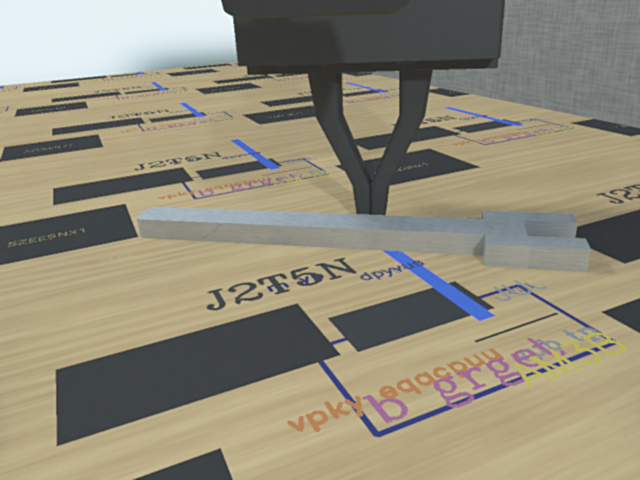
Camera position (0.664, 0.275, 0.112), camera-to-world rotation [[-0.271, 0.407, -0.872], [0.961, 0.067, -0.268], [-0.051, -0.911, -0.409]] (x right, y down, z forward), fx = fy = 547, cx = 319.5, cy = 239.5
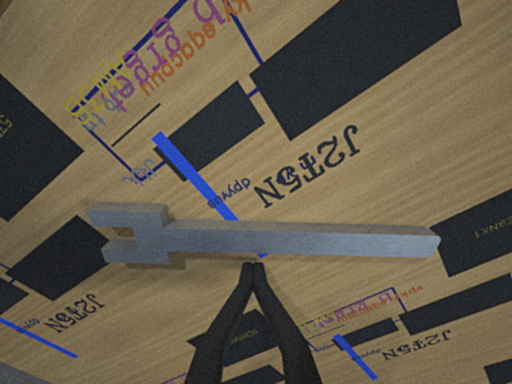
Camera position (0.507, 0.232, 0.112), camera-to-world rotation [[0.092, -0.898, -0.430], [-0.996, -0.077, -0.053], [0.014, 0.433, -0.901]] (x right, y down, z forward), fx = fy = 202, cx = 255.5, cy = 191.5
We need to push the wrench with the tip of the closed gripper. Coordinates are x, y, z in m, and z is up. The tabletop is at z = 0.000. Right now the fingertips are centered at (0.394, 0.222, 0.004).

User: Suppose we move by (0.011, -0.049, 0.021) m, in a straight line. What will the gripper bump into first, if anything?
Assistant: Nothing
